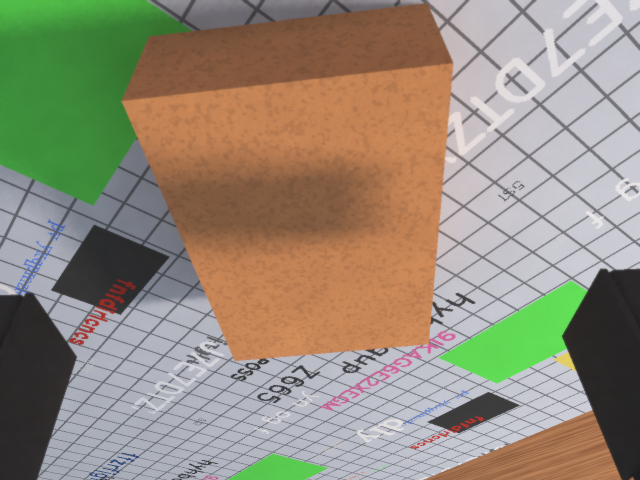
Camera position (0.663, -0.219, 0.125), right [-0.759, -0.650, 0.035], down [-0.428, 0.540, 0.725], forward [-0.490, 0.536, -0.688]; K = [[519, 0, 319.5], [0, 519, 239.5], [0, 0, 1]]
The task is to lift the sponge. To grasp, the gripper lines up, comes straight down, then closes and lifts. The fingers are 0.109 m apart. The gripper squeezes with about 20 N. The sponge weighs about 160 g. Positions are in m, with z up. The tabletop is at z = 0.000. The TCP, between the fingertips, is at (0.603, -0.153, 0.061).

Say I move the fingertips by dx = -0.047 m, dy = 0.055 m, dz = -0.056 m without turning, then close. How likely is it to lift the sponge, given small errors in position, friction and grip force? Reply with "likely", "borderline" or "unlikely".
likely

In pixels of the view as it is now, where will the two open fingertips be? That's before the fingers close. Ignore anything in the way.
(170, 309) and (453, 297)
